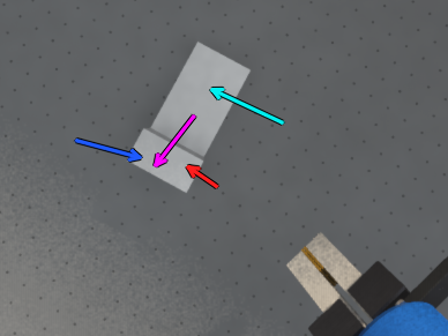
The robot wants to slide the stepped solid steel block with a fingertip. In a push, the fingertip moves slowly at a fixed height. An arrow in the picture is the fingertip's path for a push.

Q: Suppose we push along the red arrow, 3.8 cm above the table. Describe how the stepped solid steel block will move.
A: It slides, and turns clockwise by about 15° (seen from above).
